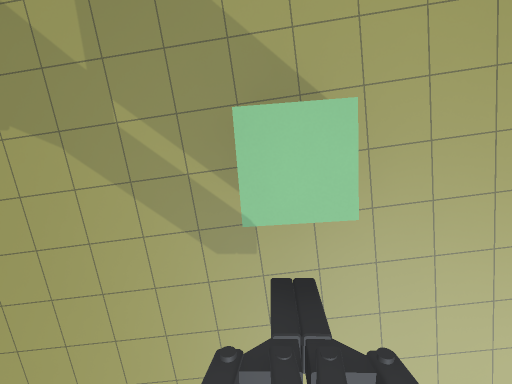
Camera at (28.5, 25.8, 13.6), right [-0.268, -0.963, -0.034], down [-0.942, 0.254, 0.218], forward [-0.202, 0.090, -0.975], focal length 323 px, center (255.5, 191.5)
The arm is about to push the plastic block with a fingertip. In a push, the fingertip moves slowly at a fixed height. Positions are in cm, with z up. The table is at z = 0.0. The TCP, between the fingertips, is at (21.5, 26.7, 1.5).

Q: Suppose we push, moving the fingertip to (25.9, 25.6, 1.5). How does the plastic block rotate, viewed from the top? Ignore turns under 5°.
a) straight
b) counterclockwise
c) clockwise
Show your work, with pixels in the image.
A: The push goes from (292, 293) to (291, 185).
In the image, it goes mostly up.
The center of mass is at (292, 158).
The push's line passes through the center of mass.
Pushing up, through the center of mass, slides it with almost no turn.
Answer: a

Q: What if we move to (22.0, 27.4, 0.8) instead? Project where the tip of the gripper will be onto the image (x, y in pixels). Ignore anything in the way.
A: (270, 278)

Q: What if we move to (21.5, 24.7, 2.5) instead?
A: (344, 296)

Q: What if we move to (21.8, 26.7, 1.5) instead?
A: (290, 286)
